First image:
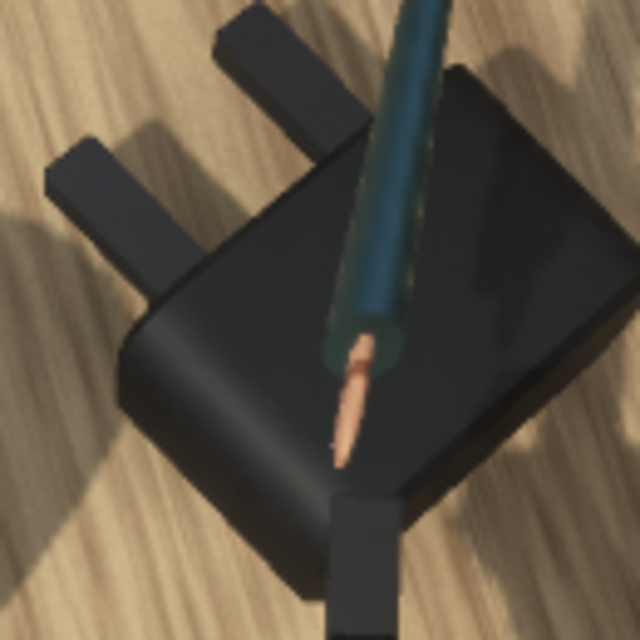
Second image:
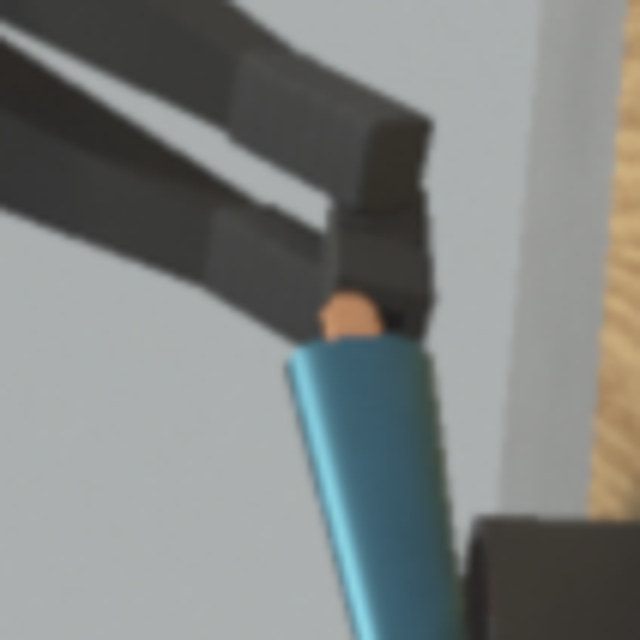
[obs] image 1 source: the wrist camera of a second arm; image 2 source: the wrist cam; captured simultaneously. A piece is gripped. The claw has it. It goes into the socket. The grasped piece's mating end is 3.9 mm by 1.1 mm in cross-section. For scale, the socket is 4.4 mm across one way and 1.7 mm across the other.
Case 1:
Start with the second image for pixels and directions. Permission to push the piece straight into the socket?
Not yet. Swing the piece's back end 5 degrees to the left and 9 degrees toward the viewer, pivoting on its leading end. Twist it 13 degrees clockwise, as seen from its back end. Shift the piece 2.4 mm to the right and 2.5 mm away from the viewer. Then slide it straight in.
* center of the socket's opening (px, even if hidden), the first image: (366, 508)
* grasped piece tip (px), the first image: (340, 462)
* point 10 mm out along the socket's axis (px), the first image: (372, 370)
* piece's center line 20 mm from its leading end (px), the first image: (388, 207)
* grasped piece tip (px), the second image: (347, 300)
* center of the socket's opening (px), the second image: (379, 318)
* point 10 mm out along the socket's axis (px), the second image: (381, 374)
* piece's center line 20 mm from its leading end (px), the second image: (377, 459)
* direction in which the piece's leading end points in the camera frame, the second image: [-0.13, -0.70, 0.70]
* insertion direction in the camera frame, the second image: [-0.04, -0.59, 0.81]
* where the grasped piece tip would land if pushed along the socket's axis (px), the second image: (347, 287)
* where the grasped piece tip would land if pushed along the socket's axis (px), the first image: (339, 496)
